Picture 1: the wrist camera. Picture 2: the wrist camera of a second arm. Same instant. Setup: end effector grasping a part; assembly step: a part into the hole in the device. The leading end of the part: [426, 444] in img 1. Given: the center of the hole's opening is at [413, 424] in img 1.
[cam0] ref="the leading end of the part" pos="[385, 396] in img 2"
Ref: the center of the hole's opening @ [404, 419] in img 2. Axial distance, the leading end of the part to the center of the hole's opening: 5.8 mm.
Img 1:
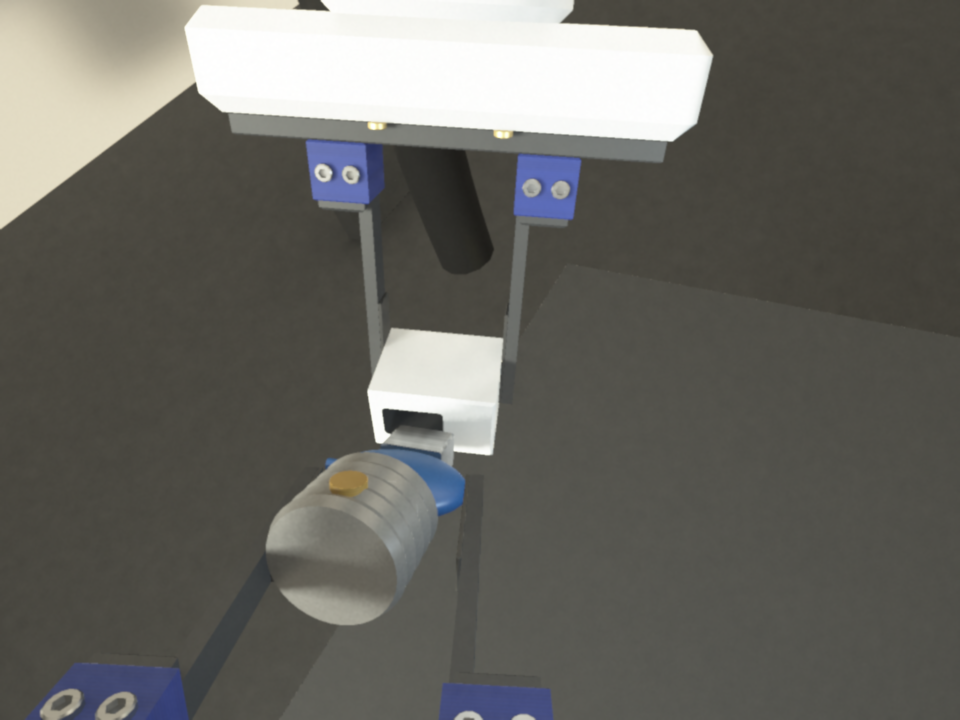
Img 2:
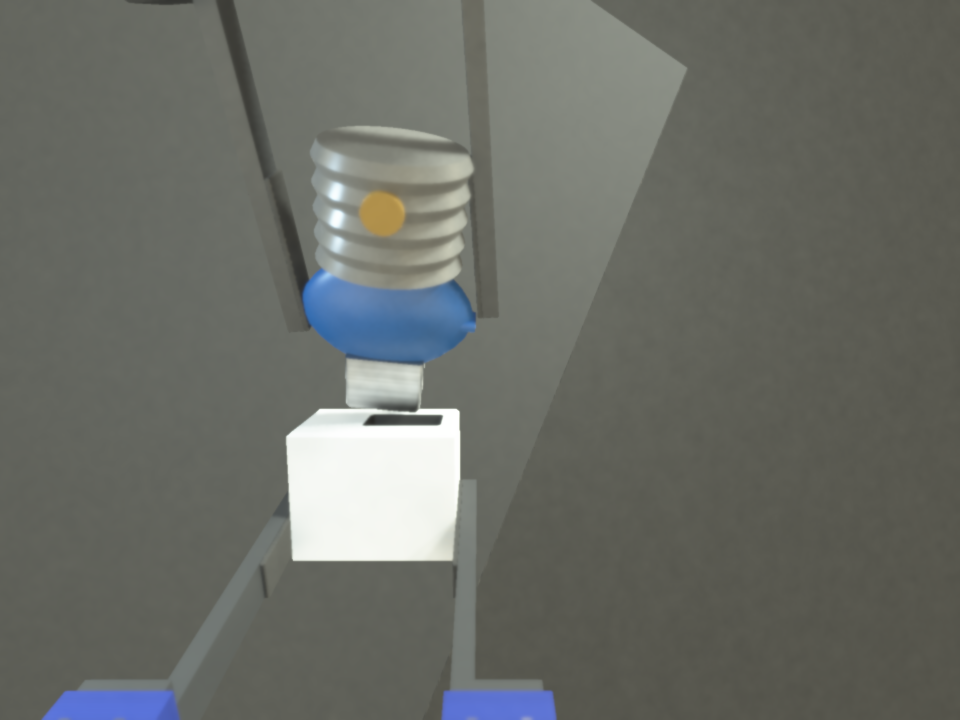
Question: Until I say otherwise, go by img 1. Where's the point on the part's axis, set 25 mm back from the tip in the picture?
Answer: [399, 479]

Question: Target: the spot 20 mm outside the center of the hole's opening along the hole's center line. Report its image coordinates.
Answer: [399, 472]

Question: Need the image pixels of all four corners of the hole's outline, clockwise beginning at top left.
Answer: [380, 407], [443, 413], [443, 440], [384, 433]

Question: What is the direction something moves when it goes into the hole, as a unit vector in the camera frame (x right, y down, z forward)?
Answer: [0.12, -0.66, 0.74]

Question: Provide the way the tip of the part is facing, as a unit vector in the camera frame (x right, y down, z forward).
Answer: [0.22, -0.25, 0.94]

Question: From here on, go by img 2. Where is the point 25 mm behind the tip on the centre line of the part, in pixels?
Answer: [388, 318]

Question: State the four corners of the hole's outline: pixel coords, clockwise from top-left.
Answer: [371, 413], [444, 413], [441, 426], [360, 426]

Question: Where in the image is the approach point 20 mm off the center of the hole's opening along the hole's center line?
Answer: [403, 346]

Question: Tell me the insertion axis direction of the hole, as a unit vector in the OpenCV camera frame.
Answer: [0.00, 0.99, 0.14]

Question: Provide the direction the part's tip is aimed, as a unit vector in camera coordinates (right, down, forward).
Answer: [-0.13, 0.81, 0.57]

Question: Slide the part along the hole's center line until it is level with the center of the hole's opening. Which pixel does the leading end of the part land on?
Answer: [386, 417]

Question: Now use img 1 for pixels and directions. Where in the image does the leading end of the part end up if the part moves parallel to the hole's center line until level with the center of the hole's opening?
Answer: [429, 431]

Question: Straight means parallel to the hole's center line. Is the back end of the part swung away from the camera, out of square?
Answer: No

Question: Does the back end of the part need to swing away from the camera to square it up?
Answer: Yes

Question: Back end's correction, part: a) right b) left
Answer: a

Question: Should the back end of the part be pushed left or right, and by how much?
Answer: Right, 13°

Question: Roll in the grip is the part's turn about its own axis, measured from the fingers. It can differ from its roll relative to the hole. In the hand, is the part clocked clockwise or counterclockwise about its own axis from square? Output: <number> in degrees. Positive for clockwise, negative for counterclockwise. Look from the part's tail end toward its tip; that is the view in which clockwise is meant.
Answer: 2

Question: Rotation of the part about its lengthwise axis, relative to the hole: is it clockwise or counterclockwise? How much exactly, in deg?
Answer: 2° counterclockwise
